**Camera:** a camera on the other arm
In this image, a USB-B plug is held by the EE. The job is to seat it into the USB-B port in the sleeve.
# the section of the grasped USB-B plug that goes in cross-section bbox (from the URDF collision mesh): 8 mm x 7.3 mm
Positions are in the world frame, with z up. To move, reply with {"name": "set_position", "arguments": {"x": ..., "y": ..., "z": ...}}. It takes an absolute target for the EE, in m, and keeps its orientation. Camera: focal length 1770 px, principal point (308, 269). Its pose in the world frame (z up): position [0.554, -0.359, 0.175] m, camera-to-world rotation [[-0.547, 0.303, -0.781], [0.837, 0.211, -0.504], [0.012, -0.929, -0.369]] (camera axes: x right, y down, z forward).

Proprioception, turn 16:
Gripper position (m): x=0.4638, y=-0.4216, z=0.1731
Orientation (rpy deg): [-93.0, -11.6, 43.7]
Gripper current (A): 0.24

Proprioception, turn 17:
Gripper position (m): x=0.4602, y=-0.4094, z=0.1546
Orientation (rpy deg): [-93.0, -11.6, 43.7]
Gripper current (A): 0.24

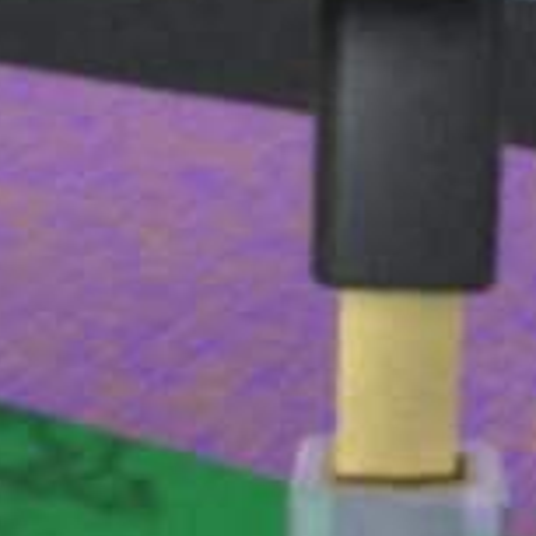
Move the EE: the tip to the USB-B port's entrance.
{"name": "set_position", "arguments": {"x": 0.4603, "y": -0.4091, "z": 0.1545}}

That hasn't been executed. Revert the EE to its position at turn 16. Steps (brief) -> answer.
Now at x=0.4602, y=-0.4094, z=0.1546
Move by x=0.0036, y=-0.0122, z=0.0185
x: 0.4602 + 0.0036 = 0.4638
y: -0.4094 - 0.0122 = -0.4216
z: 0.1546 + 0.0185 = 0.1731
So: {"name": "set_position", "arguments": {"x": 0.4638, "y": -0.4216, "z": 0.1731}}

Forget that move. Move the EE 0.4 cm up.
{"name": "set_position", "arguments": {"x": 0.4602, "y": -0.4094, "z": 0.1586}}
